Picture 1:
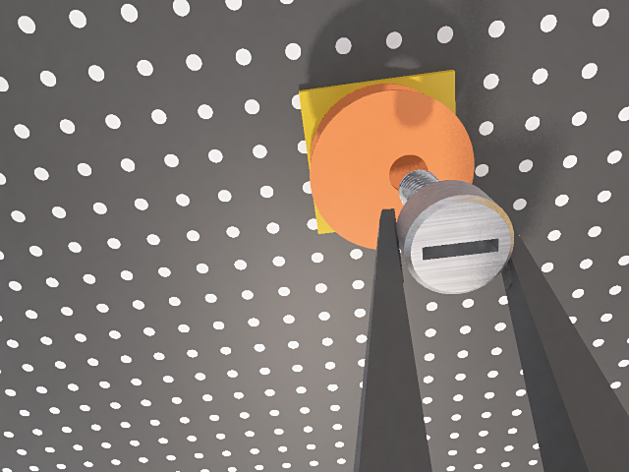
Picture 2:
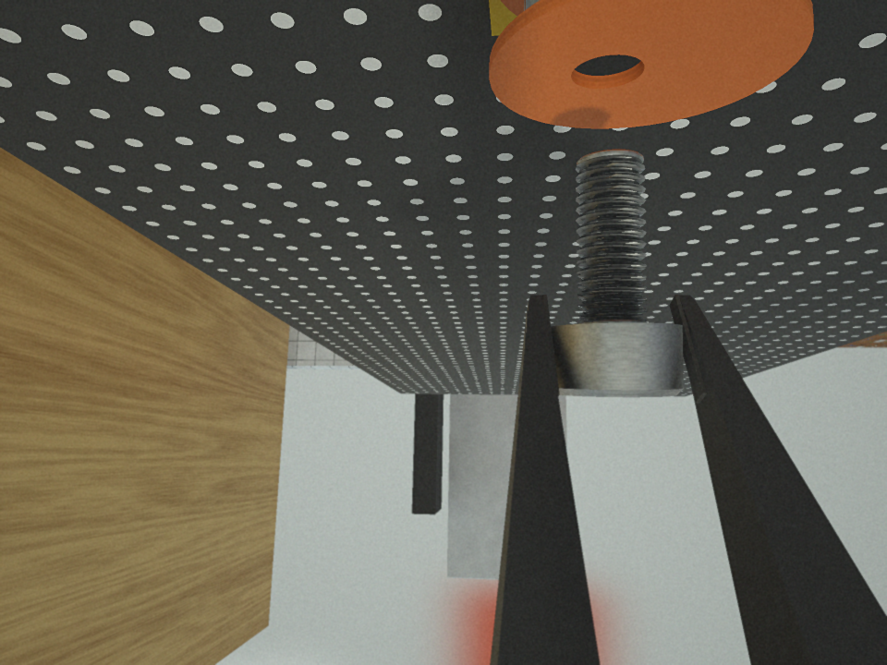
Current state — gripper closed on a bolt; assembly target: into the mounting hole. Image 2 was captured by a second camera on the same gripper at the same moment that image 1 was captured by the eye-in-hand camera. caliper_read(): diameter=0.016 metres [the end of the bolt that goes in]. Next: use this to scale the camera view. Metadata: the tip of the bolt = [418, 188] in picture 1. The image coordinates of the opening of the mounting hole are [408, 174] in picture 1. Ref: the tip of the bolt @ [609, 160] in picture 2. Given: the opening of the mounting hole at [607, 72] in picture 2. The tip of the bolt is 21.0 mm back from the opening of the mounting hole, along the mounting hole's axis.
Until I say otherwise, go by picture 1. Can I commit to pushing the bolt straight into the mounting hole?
Yes. It's lined up and straight, so push it straight in.

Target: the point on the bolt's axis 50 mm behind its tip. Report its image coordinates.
[455, 241]

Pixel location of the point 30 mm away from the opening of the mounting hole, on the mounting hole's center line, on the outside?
[424, 196]

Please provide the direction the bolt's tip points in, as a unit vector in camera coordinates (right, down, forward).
[0.00, -0.40, 0.92]

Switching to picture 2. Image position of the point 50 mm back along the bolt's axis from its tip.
[612, 372]

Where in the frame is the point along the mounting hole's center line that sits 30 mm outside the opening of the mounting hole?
[609, 197]

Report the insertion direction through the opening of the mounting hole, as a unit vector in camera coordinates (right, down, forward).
[0.00, -1.00, 0.05]

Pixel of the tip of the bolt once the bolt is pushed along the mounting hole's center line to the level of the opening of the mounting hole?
[608, 73]

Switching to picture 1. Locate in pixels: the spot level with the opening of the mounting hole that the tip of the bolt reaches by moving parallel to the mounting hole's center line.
[407, 173]

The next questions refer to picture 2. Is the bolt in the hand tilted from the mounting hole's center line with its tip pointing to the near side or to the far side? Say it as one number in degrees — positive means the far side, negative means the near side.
0.1
